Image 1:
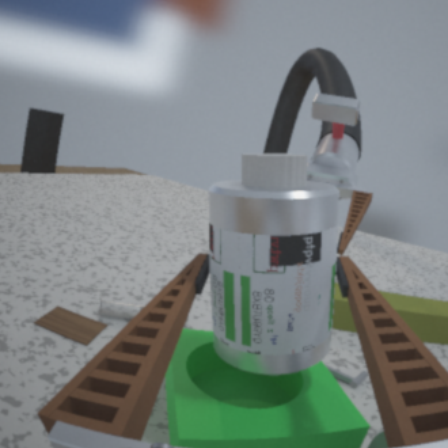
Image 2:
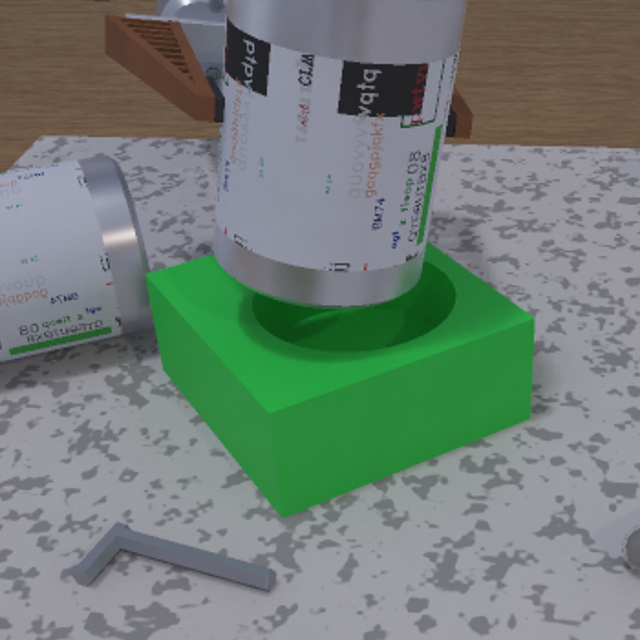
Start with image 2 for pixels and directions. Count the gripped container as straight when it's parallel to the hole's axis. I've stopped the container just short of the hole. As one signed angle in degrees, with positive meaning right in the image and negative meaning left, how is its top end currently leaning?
10°
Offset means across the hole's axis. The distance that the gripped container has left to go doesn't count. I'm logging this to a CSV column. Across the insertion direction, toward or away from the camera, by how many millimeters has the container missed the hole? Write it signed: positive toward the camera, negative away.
6
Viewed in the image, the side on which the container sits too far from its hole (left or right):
Left
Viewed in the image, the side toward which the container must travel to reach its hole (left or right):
Right
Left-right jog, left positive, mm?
-9 mm
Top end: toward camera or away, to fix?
toward
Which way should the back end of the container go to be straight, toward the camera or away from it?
Toward the camera, by 2°.
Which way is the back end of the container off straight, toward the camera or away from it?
Away from the camera, by 2°.
